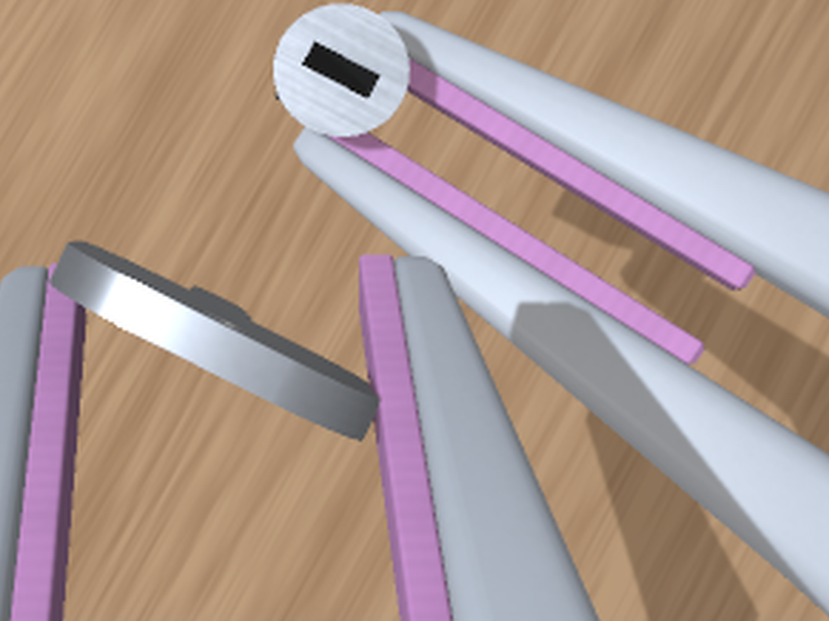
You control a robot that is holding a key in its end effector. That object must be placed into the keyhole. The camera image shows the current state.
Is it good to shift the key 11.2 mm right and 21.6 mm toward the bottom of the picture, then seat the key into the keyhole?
Not yet. That move goes the wrong way. Turn the key 3 degrees clockwise, as seen from its rear end. Shift the key 11.2 mm right and 21.6 mm toward the top of the picture. Then push it straight in.
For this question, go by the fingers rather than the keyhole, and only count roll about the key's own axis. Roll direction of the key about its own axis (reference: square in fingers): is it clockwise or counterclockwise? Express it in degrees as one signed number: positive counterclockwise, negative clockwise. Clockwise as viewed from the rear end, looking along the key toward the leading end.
-28
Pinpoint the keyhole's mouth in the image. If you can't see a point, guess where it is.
[341, 70]
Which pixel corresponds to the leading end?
[220, 308]
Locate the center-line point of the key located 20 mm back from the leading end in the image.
[217, 320]
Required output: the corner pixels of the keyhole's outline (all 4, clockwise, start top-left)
[314, 41], [380, 75], [367, 99], [301, 64]
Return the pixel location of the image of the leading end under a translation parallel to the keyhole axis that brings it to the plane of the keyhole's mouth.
[220, 308]
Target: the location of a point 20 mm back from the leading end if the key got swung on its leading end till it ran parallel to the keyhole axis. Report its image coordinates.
[217, 320]
